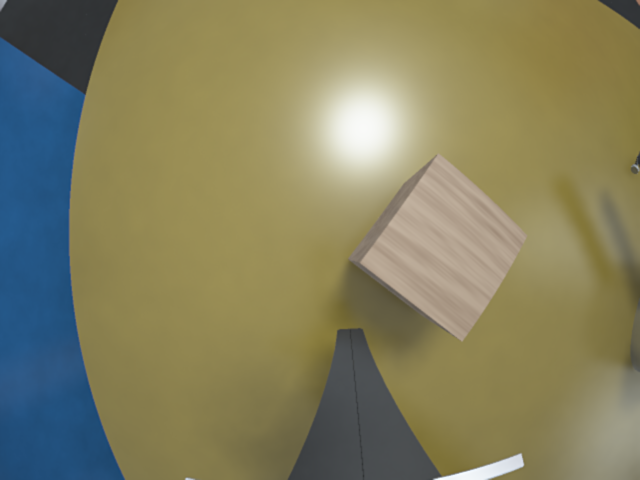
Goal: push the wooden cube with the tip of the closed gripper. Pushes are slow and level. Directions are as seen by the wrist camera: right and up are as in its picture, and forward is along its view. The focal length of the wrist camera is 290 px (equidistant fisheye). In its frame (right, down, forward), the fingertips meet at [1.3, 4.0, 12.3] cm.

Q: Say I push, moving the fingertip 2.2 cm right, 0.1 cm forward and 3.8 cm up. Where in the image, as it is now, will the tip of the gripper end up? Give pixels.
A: [400, 244]

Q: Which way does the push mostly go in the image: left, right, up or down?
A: up

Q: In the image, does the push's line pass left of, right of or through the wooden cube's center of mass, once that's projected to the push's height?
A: Left of it

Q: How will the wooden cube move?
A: It slides, and turns clockwise by about 20° (seen from above).
